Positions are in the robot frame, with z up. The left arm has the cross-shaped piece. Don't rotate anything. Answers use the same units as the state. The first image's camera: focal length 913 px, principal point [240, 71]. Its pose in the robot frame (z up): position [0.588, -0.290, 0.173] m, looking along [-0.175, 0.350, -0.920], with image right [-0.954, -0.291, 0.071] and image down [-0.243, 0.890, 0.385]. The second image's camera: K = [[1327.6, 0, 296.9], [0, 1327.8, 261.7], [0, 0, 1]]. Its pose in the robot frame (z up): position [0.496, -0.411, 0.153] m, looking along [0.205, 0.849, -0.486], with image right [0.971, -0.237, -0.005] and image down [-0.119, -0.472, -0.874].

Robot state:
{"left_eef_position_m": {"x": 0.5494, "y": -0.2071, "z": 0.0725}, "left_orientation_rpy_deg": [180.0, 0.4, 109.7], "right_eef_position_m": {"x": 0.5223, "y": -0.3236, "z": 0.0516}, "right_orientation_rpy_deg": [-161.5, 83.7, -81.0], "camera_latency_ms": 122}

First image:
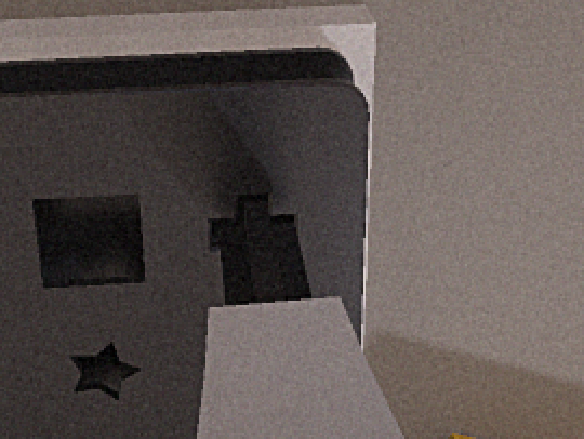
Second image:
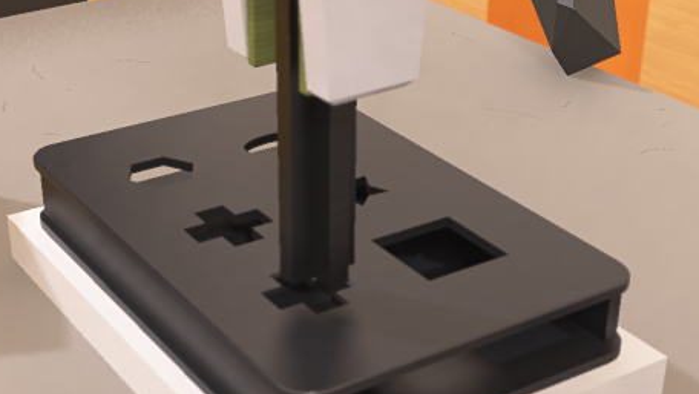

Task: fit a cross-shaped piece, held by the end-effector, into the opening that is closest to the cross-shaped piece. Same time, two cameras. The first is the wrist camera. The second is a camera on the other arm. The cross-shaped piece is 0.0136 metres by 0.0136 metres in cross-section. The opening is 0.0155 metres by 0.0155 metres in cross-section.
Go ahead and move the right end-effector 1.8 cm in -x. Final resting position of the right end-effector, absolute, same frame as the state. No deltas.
{"x": 0.5043, "y": -0.3236, "z": 0.0516}

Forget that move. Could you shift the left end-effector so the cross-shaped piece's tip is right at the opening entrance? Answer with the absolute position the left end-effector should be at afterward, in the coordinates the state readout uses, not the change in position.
{"x": 0.5485, "y": -0.2039, "z": 0.0667}

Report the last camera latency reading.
122 ms
